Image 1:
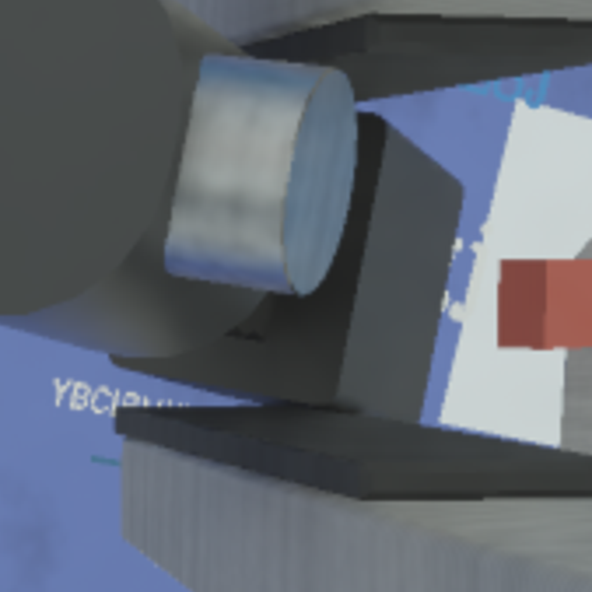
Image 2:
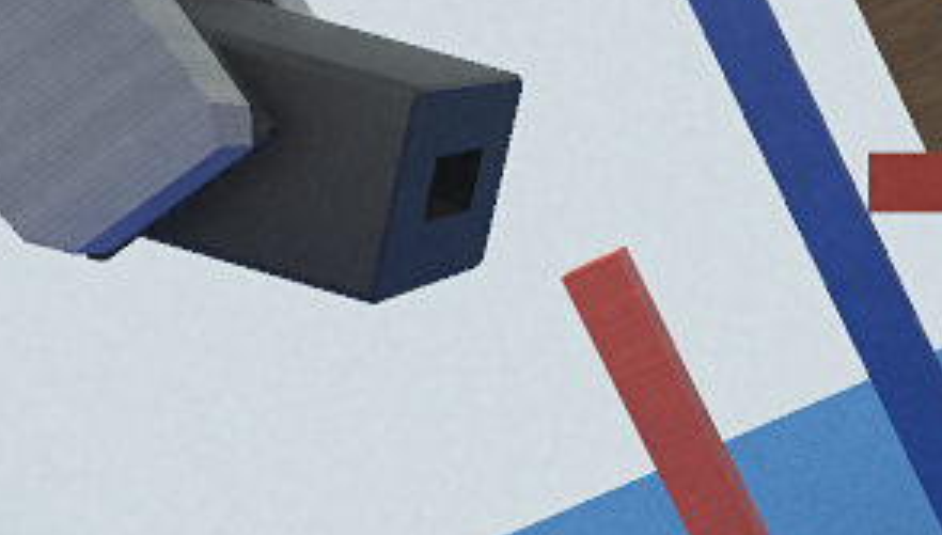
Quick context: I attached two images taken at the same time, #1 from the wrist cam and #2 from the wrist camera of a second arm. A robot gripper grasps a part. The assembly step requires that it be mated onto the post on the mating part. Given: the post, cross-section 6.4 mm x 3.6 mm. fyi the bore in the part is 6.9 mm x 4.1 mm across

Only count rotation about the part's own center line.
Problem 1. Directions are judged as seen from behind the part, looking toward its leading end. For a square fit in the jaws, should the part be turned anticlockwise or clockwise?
anticlockwise
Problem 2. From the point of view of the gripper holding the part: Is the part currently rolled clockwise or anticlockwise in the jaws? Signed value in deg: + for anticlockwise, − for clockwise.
-8
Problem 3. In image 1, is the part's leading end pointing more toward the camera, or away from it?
away
